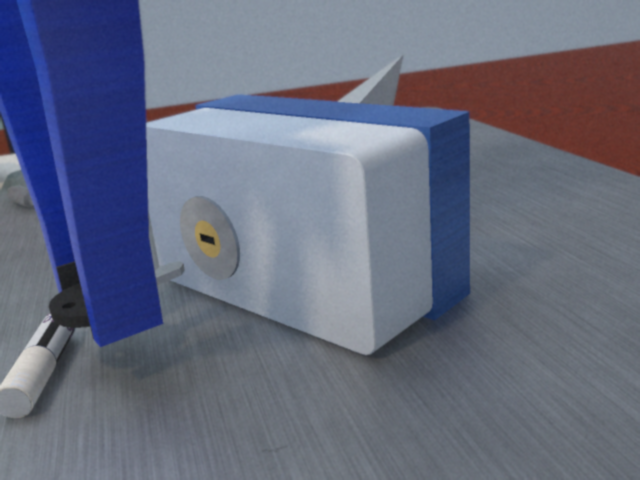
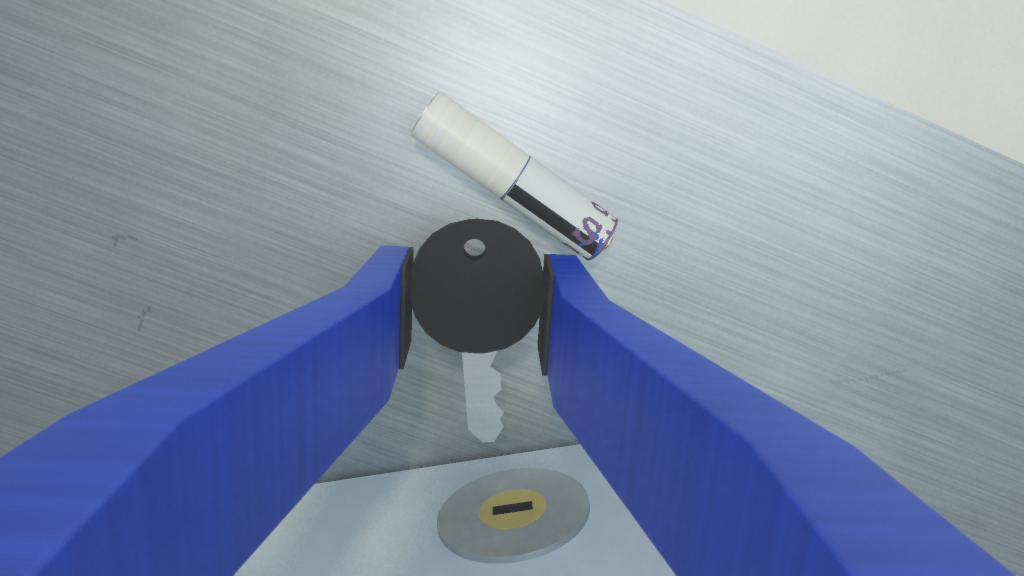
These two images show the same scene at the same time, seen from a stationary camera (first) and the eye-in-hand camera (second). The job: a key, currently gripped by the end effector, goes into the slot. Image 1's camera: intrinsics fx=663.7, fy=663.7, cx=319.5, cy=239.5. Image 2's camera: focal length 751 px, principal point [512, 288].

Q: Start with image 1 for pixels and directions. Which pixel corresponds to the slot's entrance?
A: [207, 239]

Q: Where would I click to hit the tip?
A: [182, 265]

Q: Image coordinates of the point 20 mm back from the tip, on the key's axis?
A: [127, 287]

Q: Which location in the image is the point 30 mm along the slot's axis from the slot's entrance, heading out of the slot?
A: [133, 270]

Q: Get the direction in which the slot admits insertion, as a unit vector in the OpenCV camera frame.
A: [0.66, -0.33, 0.67]

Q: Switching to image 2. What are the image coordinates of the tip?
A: [488, 438]

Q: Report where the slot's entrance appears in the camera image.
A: [512, 508]

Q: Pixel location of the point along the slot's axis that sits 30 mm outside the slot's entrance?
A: [488, 368]

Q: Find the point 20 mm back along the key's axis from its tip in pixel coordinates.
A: [481, 343]

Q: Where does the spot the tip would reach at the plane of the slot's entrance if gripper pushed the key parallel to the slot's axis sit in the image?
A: [499, 498]

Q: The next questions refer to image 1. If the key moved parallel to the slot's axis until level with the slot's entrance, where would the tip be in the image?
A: [214, 251]

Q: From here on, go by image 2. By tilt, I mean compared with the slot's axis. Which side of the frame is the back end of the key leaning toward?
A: Right

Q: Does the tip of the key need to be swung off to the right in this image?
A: Yes.

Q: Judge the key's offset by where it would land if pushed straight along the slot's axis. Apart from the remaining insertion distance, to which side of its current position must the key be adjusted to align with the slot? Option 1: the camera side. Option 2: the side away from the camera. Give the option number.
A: 1

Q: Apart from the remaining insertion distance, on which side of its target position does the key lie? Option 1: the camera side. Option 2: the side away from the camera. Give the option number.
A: 2

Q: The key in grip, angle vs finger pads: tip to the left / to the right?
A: right

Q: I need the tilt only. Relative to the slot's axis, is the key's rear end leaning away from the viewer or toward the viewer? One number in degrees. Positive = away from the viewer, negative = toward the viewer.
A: 0
